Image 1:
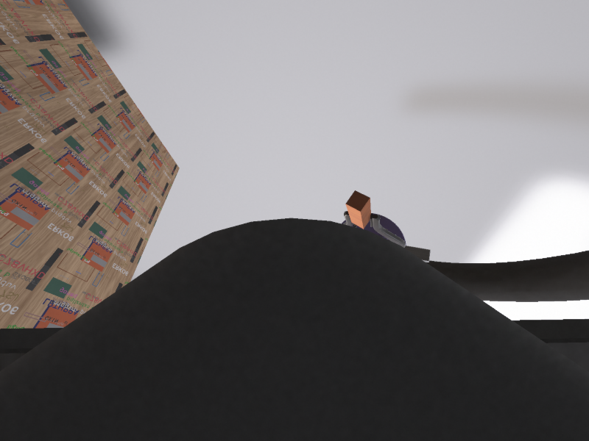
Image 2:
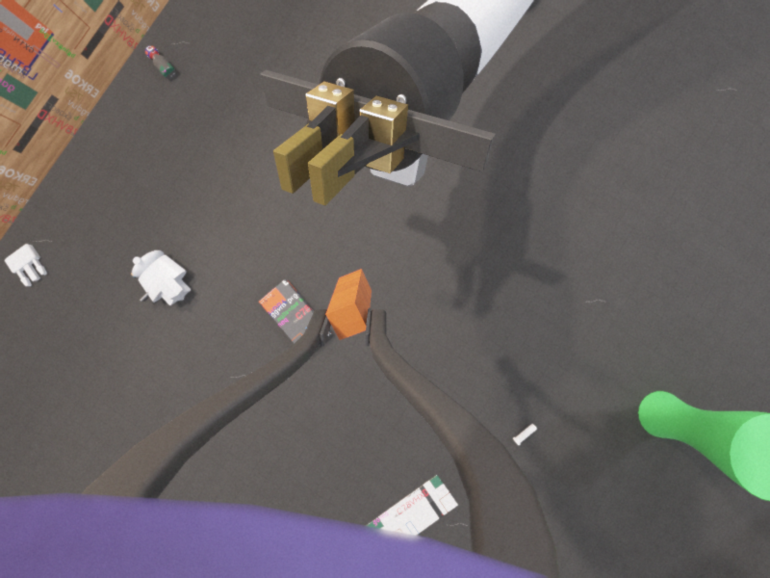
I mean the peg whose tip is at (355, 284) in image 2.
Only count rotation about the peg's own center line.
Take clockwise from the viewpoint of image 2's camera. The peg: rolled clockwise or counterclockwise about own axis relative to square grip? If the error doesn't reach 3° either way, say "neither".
counterclockwise
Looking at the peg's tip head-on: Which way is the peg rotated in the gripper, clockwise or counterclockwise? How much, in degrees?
clockwise, 23°
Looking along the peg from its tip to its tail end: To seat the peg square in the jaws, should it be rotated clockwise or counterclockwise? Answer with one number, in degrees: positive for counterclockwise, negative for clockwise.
23
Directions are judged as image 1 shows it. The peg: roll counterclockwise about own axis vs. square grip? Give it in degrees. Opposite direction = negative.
-23
